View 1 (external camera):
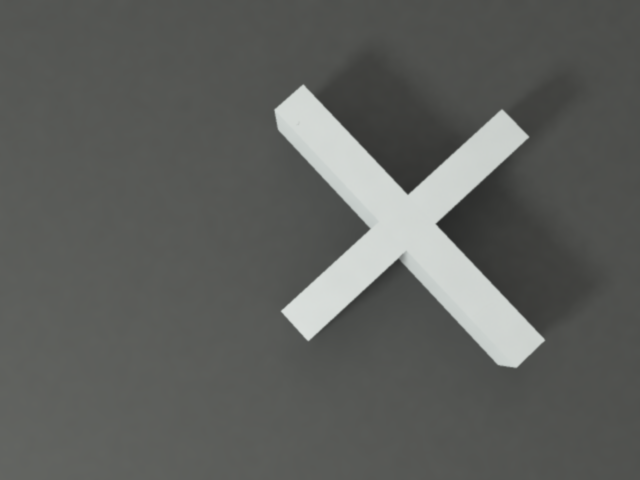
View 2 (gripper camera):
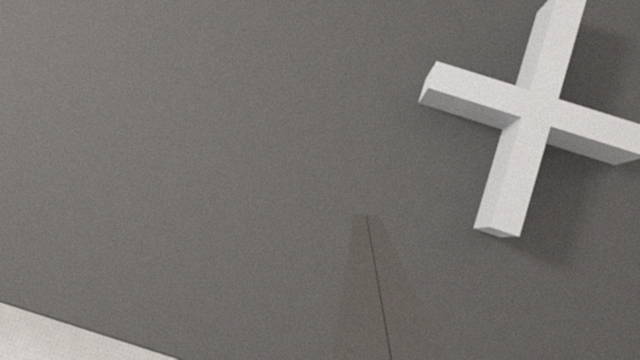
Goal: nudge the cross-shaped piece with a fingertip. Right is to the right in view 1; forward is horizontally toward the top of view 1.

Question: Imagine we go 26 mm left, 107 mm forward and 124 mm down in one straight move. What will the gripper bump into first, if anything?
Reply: The cross-shaped piece
